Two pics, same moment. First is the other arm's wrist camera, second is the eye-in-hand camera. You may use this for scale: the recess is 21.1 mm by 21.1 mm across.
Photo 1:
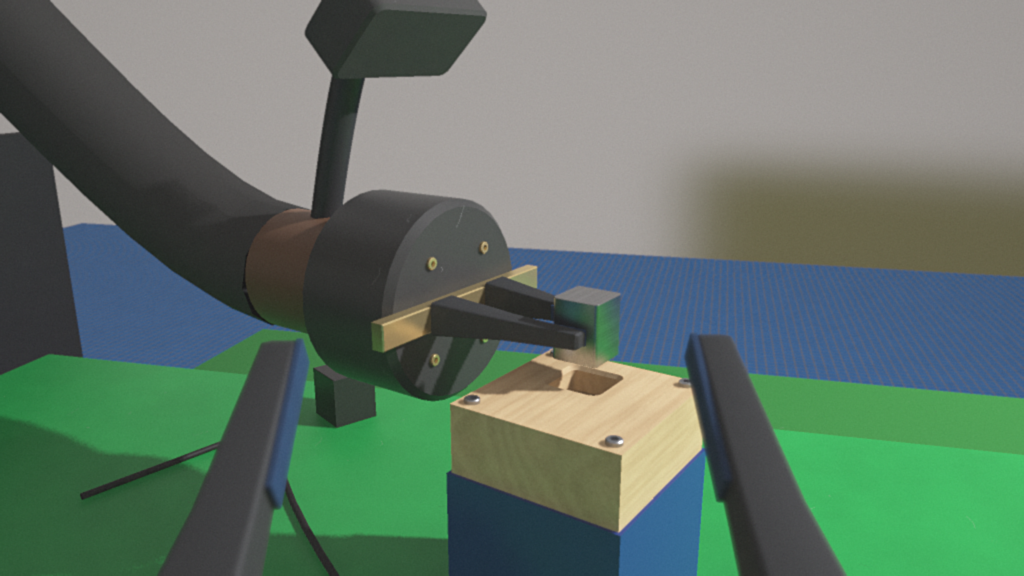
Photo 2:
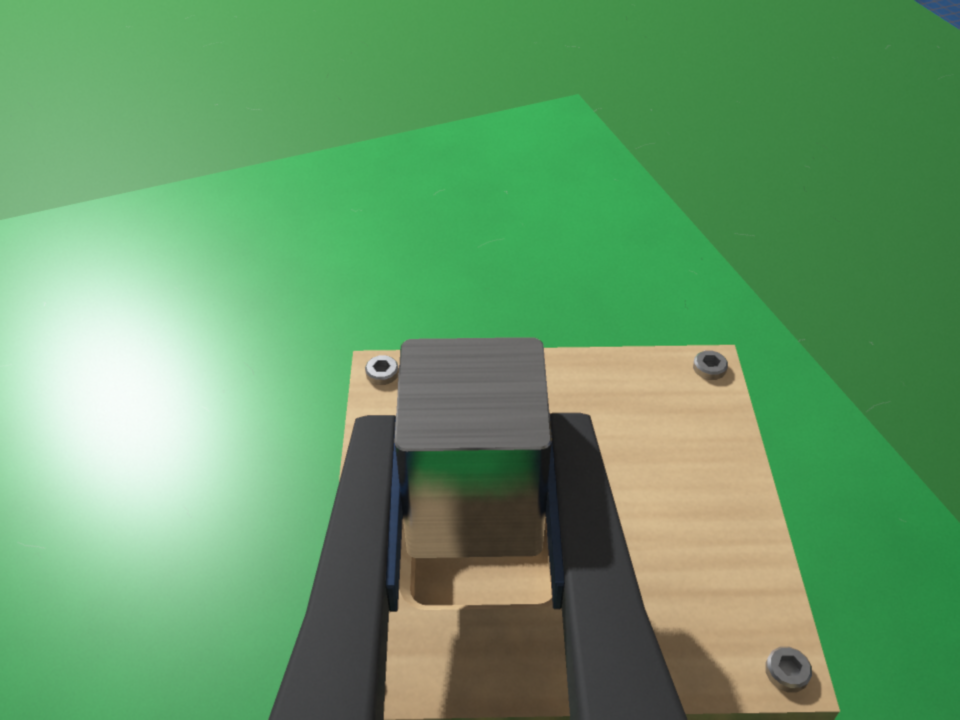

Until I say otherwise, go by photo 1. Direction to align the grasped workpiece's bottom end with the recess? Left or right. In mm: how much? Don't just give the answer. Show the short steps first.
Bottom at (585,356), recess at (583,379)
Gap along the axis ≈ 9.1 mm
Pushed straight in, it lands at (585,378)
Its miss has a component of 1.3 px right
Scale that way ≈ 2.67 px/mm
Offset = 1.3 / 2.67 = 0.5 mm
Answer: Left, 0.5 mm
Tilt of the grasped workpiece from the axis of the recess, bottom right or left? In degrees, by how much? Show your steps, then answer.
Bottom at (585,356)
20 mm back along its center line: (587,305)
If it were straight, that would be at (587,305)
The difference has a component of 0.1 px left
At about 2.74 px/mm, that's 0.1 / 2.74 = 0.0 mm
Its upper end leans asin(0.0 / 20) = 0° that way
Answer: 0°
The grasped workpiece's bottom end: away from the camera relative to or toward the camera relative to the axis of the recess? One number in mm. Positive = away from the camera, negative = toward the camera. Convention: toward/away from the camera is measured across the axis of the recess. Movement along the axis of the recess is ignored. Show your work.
Photo 1: bottom at (585,356), recess at (583,379)
Photo 2: bottom at (474,501), recess at (481,536)
Let g be the gap along the axis, d the offset away from photo 1's camera, and s the offset to the right in photo 1
s ≈ 0.5 mm
In photo 1 it looks 8.7 mm out along the axis: 0.93 g + 0.38 d = 8.7
In photo 2 it looks -1.1 mm across the axis (right is positive): -0.87 d - 0.49 s = -1.1
Solving: g = 9.0 mm, d = 1.0 mm
Answer: +1.0
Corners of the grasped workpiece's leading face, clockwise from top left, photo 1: (551,358), (576,344), (619,353), (595,369)
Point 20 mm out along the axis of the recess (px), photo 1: (585,329)
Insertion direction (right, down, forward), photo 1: [0.00, 0.96, 0.27]
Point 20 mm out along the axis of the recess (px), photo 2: (481,453)
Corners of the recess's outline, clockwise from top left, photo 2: (413,479), (547,477), (557,598), (408,600)
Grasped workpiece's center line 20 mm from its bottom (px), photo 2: (472,410)
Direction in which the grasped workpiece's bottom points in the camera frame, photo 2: [0.00, 0.69, 0.72]
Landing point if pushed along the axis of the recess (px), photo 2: (474,536)
